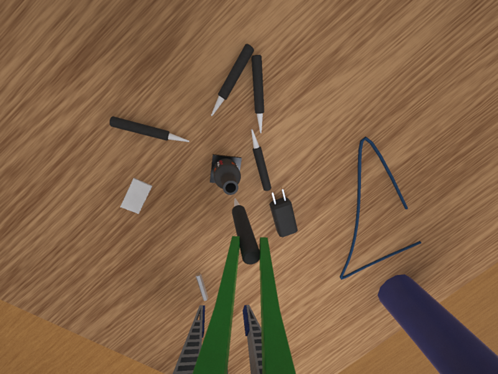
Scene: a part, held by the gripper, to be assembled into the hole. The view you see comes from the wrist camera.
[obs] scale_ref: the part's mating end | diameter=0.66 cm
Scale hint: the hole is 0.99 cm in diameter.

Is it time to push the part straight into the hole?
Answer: Yes. It's lined up and straight, so slide it straight in.

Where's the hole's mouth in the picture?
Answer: (230, 187)

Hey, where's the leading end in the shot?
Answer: (235, 199)

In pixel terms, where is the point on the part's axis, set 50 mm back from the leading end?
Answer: (244, 232)

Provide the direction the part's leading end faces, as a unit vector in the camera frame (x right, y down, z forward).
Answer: [-0.17, -0.37, 0.91]

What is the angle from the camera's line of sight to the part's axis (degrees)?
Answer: 25°

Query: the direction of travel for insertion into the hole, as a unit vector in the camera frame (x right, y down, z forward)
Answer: [-0.18, -0.37, 0.91]

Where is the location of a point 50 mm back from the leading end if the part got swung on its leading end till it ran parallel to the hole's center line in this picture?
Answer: (245, 232)

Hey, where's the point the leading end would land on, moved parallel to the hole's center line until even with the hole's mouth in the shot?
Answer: (231, 187)

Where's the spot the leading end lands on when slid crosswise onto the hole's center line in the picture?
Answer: (234, 199)
